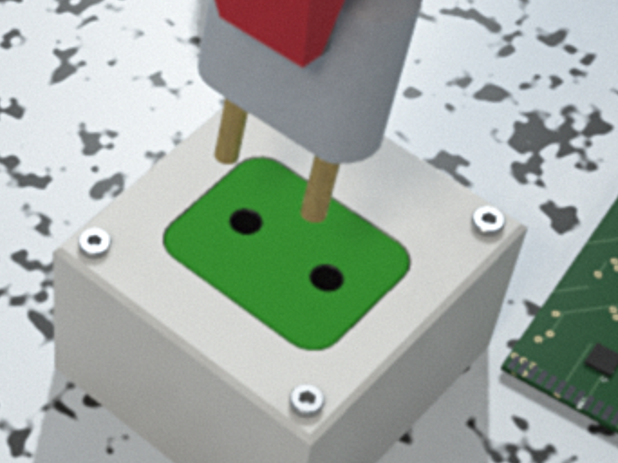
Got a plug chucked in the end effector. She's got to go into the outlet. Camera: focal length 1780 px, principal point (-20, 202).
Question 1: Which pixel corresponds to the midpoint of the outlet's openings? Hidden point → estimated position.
(285, 249)

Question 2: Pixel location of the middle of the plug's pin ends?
(268, 186)

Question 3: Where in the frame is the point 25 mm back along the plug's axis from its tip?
(294, 75)

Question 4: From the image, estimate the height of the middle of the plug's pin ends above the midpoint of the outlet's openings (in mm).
26.1 mm

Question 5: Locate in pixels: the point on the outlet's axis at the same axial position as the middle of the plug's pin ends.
(299, 159)

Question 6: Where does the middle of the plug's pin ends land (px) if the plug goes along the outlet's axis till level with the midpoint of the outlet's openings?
(256, 275)

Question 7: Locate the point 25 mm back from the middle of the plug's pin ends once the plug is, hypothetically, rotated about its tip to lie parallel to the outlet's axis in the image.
(282, 89)

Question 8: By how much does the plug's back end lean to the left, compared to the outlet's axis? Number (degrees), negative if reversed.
-4

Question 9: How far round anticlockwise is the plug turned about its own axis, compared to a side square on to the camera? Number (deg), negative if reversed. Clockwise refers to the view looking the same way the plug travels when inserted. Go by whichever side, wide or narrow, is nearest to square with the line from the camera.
-29

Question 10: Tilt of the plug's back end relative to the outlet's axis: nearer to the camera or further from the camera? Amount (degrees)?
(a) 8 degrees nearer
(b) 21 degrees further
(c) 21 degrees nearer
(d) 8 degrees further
d

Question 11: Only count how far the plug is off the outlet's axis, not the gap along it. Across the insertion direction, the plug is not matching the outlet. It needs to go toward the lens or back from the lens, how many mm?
Back from the lens, 7.0 mm.

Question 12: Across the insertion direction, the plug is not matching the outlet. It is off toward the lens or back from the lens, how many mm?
Toward the lens, 7.0 mm.
